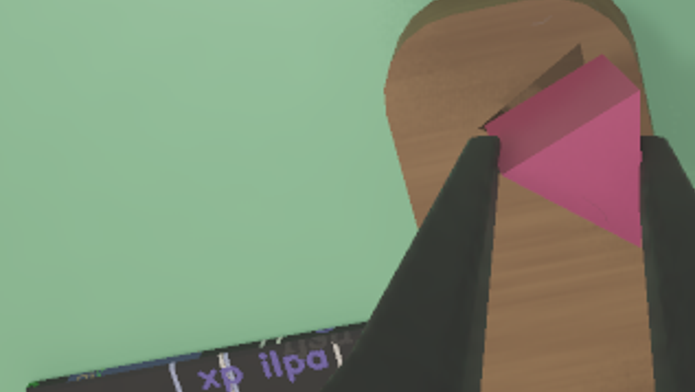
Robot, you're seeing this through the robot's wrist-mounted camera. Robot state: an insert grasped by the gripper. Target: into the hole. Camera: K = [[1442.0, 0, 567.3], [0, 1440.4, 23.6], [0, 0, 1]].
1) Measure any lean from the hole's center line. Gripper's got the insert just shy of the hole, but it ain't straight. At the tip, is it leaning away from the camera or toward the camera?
Away

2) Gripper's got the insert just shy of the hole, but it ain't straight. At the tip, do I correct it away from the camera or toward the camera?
Toward

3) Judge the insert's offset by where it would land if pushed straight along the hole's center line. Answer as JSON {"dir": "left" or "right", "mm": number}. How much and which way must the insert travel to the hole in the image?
{"dir": "left", "mm": 1.2}

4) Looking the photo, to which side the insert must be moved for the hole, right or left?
Left

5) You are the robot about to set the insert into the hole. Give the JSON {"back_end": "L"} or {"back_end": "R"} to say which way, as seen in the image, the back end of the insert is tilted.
{"back_end": "R"}

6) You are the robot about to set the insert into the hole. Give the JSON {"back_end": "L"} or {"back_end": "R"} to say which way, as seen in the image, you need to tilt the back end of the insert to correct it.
{"back_end": "L"}

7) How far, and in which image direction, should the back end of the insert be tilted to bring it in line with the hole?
7° to the left

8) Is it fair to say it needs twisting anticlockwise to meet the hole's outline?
Yes

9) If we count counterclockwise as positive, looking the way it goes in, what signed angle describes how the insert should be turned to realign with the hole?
12°

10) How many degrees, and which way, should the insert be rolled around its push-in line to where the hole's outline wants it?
12° counterclockwise.

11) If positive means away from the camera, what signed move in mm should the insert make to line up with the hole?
+1.2 mm

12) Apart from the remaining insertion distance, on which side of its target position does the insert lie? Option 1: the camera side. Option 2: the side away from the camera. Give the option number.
1
